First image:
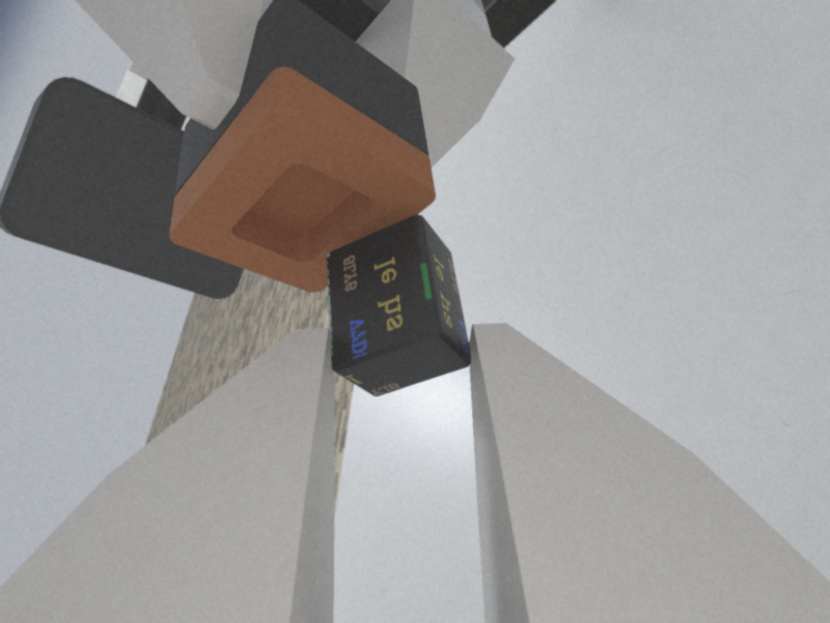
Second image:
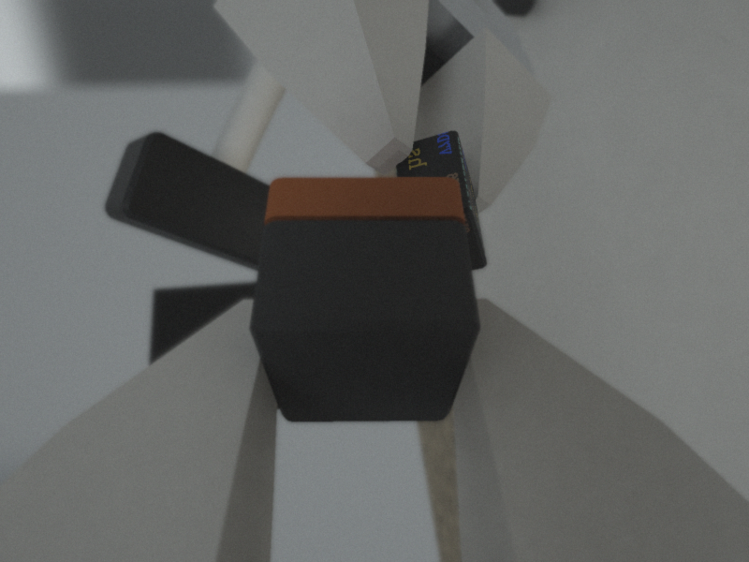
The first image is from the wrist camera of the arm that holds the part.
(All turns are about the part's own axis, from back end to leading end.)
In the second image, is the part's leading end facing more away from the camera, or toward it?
toward
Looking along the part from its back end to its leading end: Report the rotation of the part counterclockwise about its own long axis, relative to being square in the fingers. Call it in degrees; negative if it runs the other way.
27
